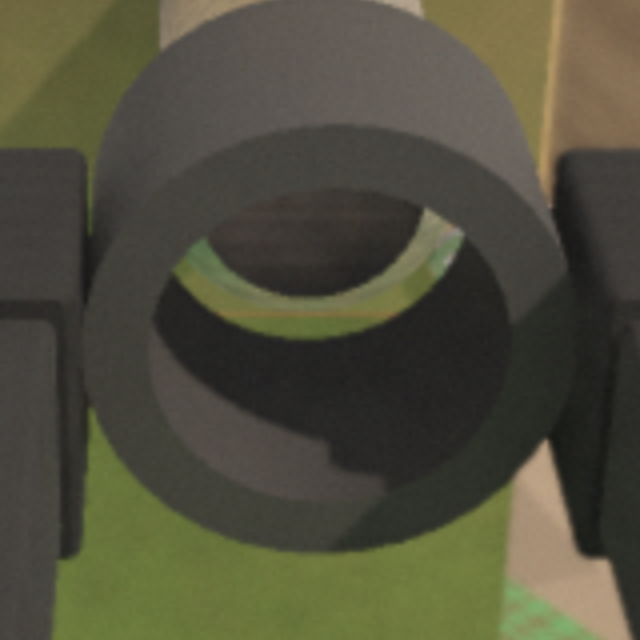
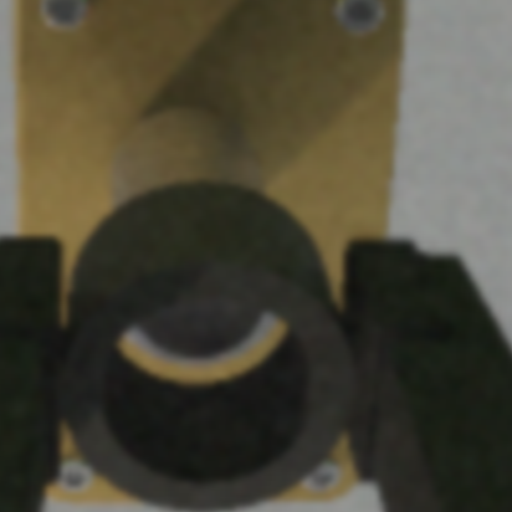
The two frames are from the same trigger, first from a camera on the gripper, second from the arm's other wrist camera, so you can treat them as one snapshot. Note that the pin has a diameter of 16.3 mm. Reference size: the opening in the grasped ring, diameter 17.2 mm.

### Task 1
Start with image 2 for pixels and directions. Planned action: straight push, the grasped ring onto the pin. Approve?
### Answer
Yes. It's lined up and straight, so slide it straight on.
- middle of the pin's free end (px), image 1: [310, 197]
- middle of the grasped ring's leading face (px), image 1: [311, 199]
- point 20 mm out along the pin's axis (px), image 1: [334, 392]
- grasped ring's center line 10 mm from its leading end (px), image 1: [322, 289]
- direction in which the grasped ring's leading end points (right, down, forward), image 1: [0.00, -0.51, 0.86]
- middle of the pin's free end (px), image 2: [198, 299]
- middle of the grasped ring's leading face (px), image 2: [198, 300]
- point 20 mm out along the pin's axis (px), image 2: [211, 420]
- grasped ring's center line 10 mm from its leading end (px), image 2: [204, 356]
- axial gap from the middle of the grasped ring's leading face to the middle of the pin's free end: 0.2 mm
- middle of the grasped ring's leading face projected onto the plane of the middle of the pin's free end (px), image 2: [198, 299]
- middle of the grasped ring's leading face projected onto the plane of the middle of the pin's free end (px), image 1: [311, 197]
